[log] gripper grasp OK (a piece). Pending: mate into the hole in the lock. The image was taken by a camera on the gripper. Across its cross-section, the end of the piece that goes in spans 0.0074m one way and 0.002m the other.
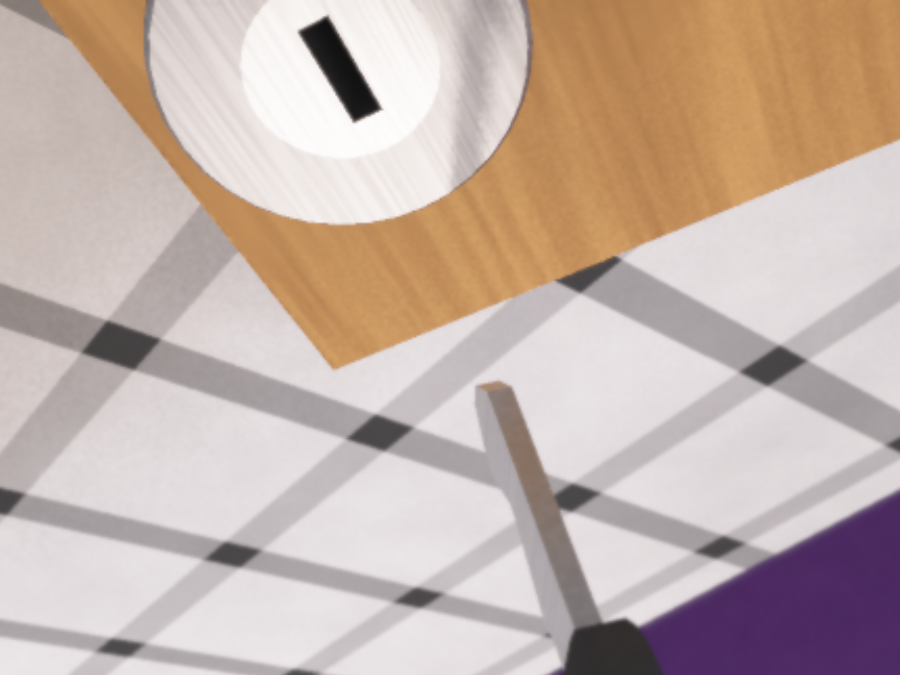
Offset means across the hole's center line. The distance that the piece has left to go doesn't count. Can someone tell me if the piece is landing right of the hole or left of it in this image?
It's landing right of it.
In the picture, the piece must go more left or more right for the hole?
More left
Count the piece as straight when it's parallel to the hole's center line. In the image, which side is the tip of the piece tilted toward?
Left
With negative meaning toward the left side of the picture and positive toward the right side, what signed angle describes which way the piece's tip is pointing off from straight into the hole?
-10.1°
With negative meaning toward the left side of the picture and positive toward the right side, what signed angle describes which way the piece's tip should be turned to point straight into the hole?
+10.1°
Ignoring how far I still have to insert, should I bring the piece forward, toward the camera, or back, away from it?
I should bring it forward.
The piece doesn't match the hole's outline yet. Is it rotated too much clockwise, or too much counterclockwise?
It's rotated too much clockwise.
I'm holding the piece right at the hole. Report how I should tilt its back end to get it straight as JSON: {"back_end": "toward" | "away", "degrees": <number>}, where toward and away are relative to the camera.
{"back_end": "toward", "degrees": 3.0}
